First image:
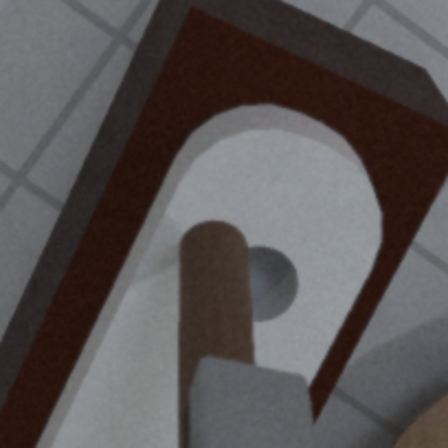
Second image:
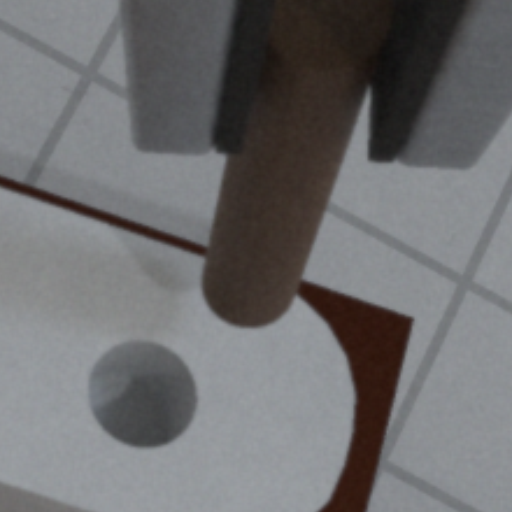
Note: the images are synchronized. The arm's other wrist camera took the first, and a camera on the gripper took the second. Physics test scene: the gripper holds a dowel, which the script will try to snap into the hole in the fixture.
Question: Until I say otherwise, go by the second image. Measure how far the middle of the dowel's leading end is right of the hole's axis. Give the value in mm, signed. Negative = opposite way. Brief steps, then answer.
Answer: Tip at (249, 283), hole at (142, 393)
Gap along the axis ≈ 9.6 mm
Pushed straight in, it lands at (216, 320)
Its miss has a component of 75.6 px right
Scale that way ≈ 11.11 px/mm
Offset = 75.6 / 11.11 = 6.8 mm
Answer: 6.8
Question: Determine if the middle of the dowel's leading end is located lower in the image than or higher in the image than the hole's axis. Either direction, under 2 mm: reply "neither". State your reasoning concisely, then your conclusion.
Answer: Tip at (249, 283), hole at (142, 393)
Gap along the axis ≈ 9.6 mm
Pushed straight in, it lands at (216, 320)
Its miss has a component of 76.8 px up in the image
Scale that way ≈ 10.92 px/mm
Offset = 76.8 / 10.92 = 7.0 mm
Answer: higher
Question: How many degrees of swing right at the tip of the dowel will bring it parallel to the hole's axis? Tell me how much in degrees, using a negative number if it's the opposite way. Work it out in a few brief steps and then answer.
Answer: Tip at (249, 283)
30 mm back along its center line: (292, 128)
If it were straight, that would be at (380, 131)
The difference has a component of 85.6 px left
At about 14.07 px/mm, that's 85.6 / 14.07 = 6.1 mm
Its rear end leans asin(6.1 / 30) = 12° that way, so its tip points right
Answer: -12
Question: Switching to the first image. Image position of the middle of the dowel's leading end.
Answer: (213, 250)
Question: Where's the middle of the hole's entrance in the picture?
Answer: (258, 284)
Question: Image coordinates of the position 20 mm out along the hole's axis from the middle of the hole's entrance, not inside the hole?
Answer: (271, 348)
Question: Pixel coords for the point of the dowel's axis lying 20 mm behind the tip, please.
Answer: (216, 349)
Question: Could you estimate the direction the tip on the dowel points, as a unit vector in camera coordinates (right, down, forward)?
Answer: [-0.03, -0.55, 0.83]
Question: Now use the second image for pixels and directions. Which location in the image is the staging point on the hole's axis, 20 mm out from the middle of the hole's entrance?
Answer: (207, 318)
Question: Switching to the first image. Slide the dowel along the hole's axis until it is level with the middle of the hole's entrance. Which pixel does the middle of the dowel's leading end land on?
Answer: (209, 223)
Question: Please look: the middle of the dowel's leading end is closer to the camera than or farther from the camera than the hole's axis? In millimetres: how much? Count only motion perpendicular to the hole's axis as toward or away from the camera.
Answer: closer, 8.7 mm
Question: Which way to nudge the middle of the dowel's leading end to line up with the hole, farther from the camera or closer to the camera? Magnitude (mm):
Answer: farther, 8.7 mm
